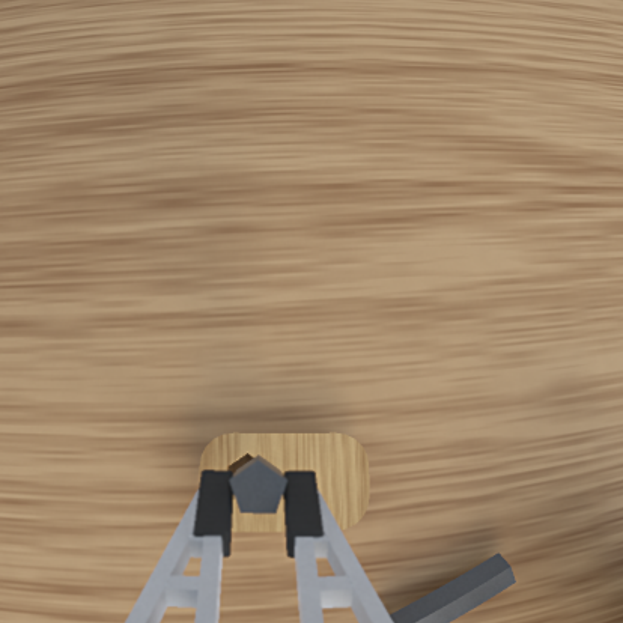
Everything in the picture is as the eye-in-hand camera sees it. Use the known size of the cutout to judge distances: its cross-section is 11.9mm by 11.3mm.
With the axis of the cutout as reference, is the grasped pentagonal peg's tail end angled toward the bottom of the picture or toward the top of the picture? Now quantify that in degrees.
0°

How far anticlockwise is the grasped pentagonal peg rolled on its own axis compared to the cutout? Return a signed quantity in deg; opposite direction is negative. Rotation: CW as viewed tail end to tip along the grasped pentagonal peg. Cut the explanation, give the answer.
0

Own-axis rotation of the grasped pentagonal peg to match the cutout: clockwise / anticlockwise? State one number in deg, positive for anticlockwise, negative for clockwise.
0
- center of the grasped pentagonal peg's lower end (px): (258,476)
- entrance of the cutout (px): (247,474)
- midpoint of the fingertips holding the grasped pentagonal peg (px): (258,482)
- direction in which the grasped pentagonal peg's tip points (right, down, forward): [-0.06, 0.30, 0.95]
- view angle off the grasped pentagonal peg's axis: 4°

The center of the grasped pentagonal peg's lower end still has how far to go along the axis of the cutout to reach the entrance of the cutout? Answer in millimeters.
Unclear from nearly end-on: about 0 to 18 mm. A look from the side would settle it.
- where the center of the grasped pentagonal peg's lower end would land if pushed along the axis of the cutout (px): (258,474)
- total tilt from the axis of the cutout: 0°
